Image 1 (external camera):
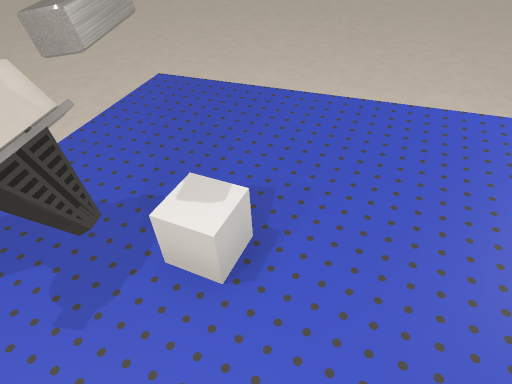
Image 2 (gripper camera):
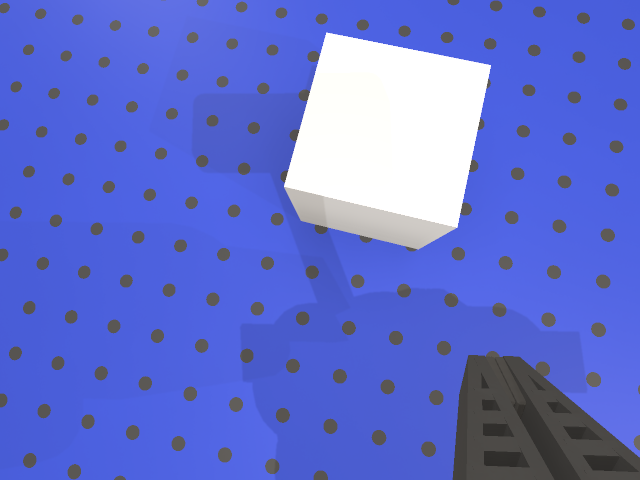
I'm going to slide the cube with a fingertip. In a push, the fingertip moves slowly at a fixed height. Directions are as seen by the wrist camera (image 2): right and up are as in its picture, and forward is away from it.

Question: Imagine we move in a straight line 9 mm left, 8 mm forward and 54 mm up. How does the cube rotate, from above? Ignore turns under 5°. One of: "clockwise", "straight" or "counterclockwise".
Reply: counterclockwise

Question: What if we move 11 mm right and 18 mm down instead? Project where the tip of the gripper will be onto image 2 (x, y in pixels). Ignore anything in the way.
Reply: [525, 437]

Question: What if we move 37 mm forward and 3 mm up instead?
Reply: [445, 334]

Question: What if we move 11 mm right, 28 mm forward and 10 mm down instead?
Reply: [484, 375]

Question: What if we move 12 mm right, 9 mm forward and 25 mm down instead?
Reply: [513, 443]

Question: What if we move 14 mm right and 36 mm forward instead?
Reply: [483, 342]

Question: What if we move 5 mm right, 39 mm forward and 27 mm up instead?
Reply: [455, 271]
